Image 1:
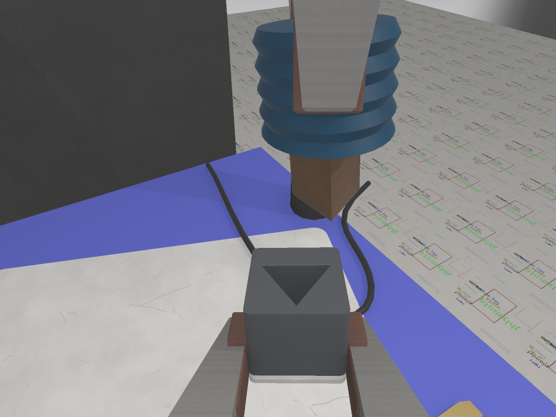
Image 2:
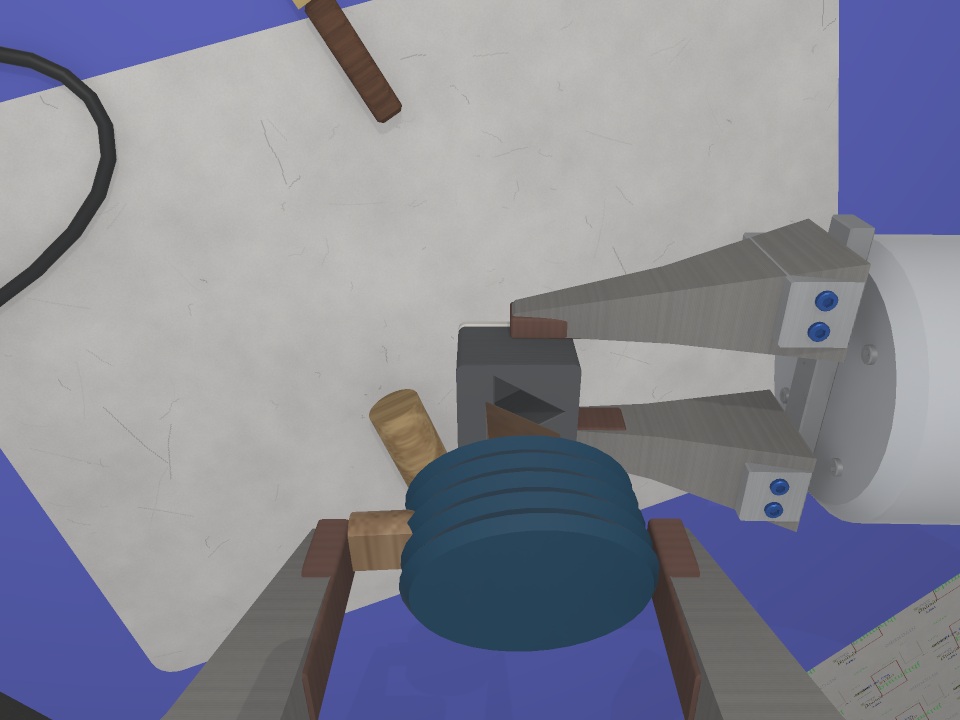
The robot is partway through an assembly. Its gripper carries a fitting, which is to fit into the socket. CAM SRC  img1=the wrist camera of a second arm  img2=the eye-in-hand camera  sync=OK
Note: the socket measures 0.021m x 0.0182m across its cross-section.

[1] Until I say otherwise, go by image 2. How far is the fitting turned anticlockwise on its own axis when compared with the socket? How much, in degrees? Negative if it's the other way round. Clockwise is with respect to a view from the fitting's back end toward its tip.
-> +1
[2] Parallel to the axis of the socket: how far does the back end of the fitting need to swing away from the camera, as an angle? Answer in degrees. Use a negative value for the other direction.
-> -3
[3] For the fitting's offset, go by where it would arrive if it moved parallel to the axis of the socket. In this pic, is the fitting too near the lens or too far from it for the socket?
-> Too near
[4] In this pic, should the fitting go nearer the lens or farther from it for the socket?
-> Farther
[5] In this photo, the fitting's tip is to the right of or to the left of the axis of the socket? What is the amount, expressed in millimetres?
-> 2 mm left
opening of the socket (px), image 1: [295, 276]
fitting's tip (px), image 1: [327, 201]
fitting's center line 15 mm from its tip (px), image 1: [326, 149]
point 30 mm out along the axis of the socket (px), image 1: [294, 181]
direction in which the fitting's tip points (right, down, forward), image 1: [0.08, 0.87, 0.49]
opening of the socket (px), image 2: [517, 412]
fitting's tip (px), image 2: [510, 434]
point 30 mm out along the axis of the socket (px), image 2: [524, 486]
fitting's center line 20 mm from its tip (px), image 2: [518, 495]
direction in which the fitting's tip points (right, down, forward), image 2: [-0.04, -0.51, 0.86]
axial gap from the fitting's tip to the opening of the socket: 23 mm
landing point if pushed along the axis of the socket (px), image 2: [506, 383]
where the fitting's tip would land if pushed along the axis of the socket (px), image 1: [325, 270]
